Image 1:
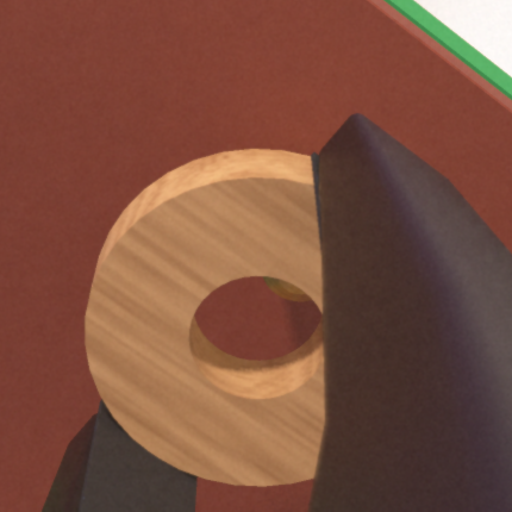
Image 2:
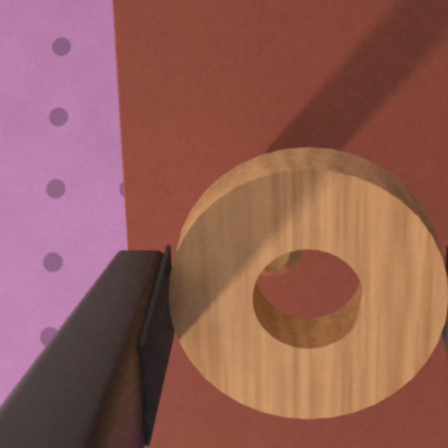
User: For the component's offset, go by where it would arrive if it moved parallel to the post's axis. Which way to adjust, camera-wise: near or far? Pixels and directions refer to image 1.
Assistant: Near.
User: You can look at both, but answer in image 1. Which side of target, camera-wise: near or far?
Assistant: Far.
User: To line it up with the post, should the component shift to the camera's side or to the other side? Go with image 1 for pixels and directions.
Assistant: the camera's side
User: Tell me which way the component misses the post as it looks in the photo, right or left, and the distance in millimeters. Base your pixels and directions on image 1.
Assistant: Left, 5.5 millimeters
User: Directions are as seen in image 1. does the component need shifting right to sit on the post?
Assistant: yes
